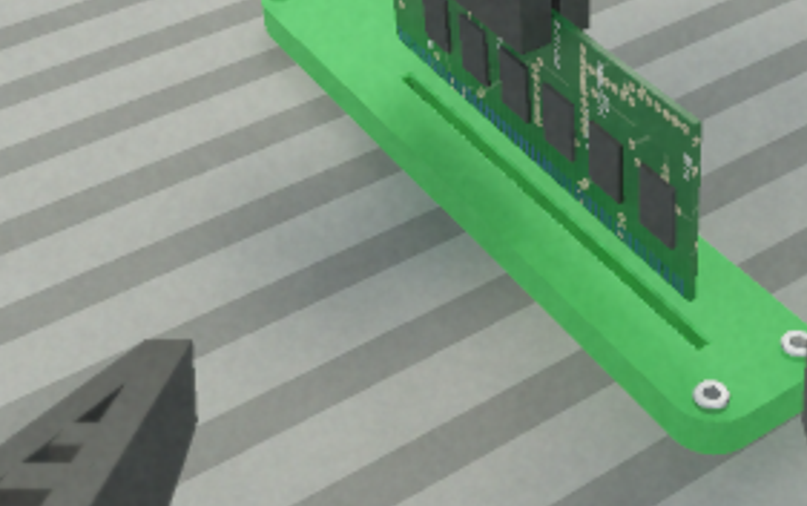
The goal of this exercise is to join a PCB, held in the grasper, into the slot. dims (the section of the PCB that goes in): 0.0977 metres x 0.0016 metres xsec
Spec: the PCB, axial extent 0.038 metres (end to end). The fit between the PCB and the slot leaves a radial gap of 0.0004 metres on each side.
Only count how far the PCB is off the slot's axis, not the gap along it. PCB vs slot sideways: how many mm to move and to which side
1.4 mm, right
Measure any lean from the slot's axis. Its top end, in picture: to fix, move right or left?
right
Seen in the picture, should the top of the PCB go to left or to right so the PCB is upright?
right
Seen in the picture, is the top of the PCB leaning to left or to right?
left
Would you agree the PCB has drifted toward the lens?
No
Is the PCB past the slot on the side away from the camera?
Yes
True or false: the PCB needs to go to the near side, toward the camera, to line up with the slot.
True
